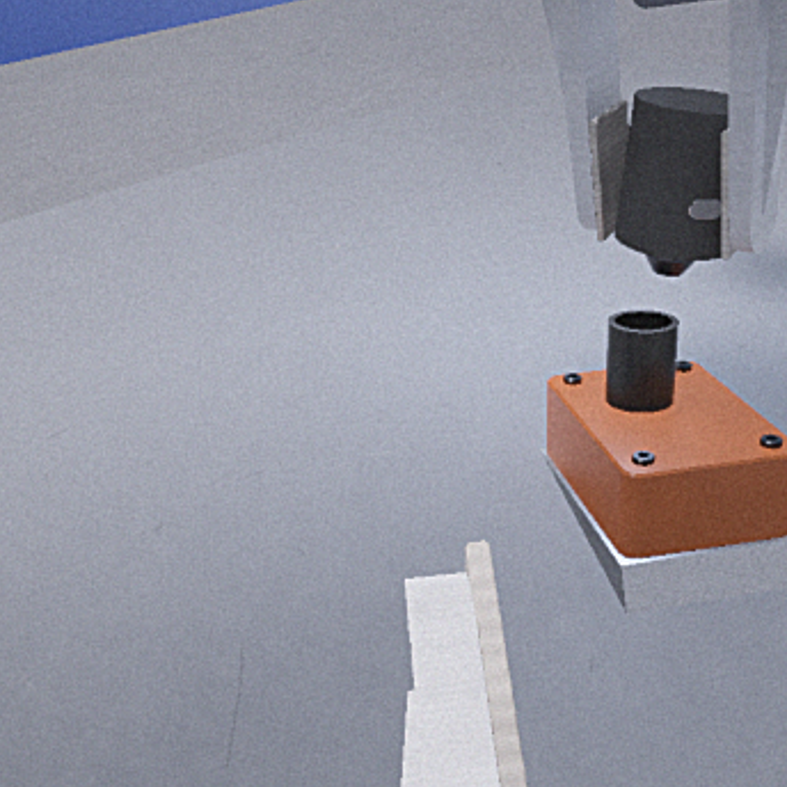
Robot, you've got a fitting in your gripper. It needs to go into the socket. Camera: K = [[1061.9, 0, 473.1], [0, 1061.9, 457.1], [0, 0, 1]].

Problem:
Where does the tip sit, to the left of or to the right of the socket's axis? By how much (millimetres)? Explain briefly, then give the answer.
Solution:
Tip at [667, 271], socket at [643, 320]
Gap along the axis ≈ 10.2 mm
Pushed straight in, it lands at [664, 317]
Its miss has a component of 21.3 px to the right
Scale that way ≈ 4.7 px/mm
Offset = 21.3 / 4.7 = 4.5 mm
Answer: Right, 4.5 mm

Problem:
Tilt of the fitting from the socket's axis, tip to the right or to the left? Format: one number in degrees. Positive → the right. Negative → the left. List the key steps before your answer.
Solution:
Tip at [667, 271]
30 mm back along its center line: [692, 127]
If it were straight, that would be at [676, 125]
The difference has a component of 16.0 px to the right
At about 5.11 px/mm, that's 16.0 / 5.11 = 3.1 mm
Its rear end leans asin(3.1 / 30) = 6° that way, so its tip points to the left
Answer: -6

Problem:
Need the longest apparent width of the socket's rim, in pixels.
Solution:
58 px

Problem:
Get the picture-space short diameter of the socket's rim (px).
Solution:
19 px

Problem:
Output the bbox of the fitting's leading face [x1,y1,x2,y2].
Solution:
[652, 266, 682, 276]

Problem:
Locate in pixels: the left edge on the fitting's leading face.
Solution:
[652, 269]

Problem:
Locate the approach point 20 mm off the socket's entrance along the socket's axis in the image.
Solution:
[647, 228]

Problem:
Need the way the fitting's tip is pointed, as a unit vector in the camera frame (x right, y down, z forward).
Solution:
[-0.07, 0.87, 0.50]

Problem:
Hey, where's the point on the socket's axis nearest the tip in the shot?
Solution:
[645, 274]
